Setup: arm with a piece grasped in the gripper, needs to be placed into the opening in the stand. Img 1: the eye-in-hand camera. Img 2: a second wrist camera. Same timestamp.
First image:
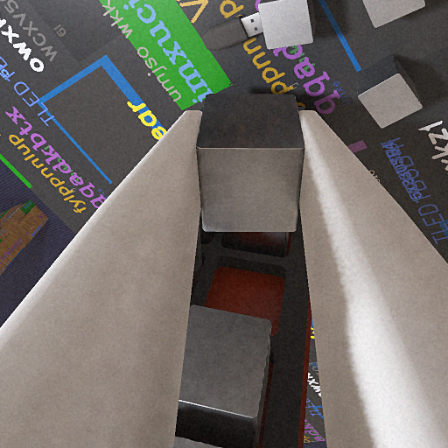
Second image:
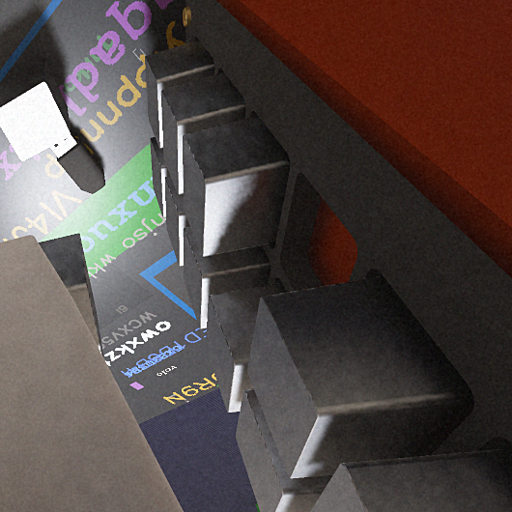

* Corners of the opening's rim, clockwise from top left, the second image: (298, 167), (361, 247), (324, 344), (278, 262)
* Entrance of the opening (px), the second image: (311, 256)
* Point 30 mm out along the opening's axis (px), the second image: (173, 282)

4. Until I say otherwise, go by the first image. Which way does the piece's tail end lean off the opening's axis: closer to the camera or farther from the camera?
Closer
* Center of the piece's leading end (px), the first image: (249, 198)
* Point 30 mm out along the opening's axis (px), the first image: (244, 234)

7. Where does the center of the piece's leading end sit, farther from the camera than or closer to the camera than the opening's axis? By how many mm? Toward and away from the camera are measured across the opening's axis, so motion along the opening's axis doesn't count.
Closer, 3.9 mm

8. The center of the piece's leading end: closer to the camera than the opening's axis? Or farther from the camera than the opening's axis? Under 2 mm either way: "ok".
Closer

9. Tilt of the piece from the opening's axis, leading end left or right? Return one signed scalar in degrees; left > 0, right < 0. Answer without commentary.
0
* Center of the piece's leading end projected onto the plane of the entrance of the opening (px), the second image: (320, 259)
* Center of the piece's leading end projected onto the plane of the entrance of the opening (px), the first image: (248, 301)
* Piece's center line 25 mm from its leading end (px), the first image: (250, 128)

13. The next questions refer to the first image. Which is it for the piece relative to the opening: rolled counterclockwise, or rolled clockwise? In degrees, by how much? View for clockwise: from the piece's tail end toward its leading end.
Counterclockwise, 11°

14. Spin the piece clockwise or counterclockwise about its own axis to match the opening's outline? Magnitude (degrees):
Clockwise, 11°
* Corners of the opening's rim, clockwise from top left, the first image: (216, 254), (287, 266), (277, 338), (194, 321)
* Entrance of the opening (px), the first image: (244, 292)
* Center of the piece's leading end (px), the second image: (92, 300)
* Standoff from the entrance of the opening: 49.6 mm

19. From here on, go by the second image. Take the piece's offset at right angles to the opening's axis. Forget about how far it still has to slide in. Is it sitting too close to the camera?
Yes

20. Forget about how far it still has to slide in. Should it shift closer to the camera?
No

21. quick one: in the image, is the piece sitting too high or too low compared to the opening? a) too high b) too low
b

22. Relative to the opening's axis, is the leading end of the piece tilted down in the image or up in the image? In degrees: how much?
Up, 1°

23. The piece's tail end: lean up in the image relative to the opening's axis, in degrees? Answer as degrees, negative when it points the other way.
-1
